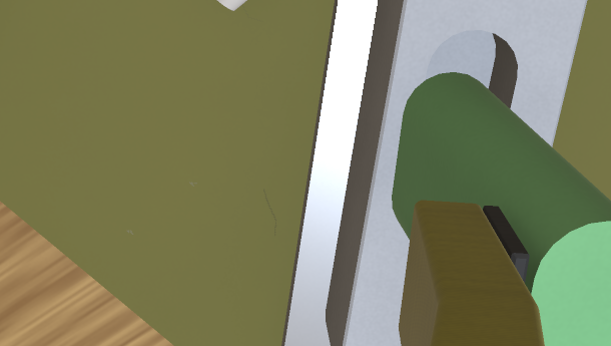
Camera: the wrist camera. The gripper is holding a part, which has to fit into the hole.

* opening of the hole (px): (463, 114)
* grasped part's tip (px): (440, 156)
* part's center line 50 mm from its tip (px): (550, 291)
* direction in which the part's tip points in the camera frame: [-0.08, -0.37, 0.93]
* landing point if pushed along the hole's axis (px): (429, 138)
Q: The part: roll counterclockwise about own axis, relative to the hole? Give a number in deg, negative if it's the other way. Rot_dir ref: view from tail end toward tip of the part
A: 3
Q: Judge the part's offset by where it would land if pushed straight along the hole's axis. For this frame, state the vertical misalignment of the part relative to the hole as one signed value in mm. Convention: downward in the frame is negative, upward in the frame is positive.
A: -5.1 mm
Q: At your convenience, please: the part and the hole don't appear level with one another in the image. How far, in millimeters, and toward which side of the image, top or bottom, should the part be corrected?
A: Toward the top, 5.1 mm
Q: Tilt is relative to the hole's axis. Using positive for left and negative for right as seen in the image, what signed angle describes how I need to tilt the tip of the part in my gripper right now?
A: -6°
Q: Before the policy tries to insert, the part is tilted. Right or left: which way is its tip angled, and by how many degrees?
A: Left, 6 degrees
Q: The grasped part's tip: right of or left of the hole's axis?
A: left
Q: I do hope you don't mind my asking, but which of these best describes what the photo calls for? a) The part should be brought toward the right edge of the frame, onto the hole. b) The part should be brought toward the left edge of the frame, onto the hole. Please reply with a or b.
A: a
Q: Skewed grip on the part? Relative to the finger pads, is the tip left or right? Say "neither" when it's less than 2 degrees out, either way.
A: left
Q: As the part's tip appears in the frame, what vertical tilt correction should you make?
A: Tip tilted down
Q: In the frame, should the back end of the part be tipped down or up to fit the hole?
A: up
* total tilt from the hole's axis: 7 degrees
